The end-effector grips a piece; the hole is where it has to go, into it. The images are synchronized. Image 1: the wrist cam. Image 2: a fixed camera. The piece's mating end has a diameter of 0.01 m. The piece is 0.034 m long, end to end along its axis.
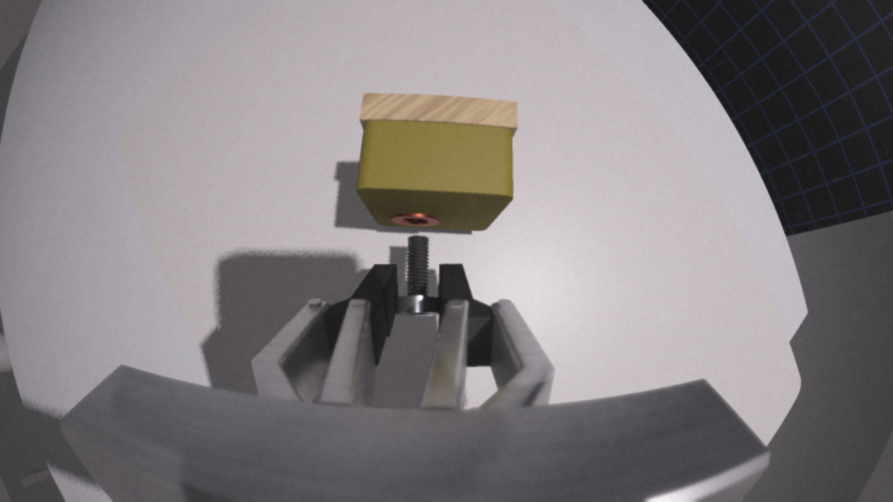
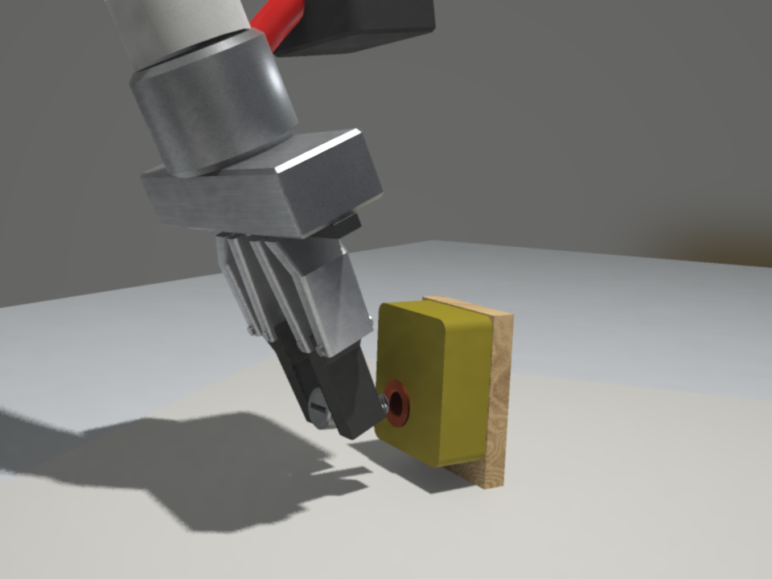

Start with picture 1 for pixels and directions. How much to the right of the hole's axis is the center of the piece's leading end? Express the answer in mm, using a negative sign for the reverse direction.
2

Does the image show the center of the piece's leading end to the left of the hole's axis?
No

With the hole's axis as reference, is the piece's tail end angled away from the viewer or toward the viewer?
Toward

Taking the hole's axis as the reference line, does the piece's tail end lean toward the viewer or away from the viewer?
Toward

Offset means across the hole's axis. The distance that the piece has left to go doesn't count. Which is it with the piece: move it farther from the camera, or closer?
Move it farther from the camera, 1 mm.

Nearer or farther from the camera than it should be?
nearer
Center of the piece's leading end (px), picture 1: [418, 237]
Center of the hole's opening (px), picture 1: [415, 221]
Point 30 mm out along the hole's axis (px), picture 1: [411, 288]
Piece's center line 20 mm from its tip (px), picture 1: [417, 282]
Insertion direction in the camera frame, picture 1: [0.04, -0.99, 0.14]
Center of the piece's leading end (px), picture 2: [383, 405]
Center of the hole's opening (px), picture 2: [395, 403]
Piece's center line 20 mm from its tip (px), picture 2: [345, 406]
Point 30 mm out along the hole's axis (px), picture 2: [337, 411]
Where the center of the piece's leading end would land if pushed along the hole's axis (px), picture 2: [397, 403]
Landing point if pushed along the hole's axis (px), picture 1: [419, 221]
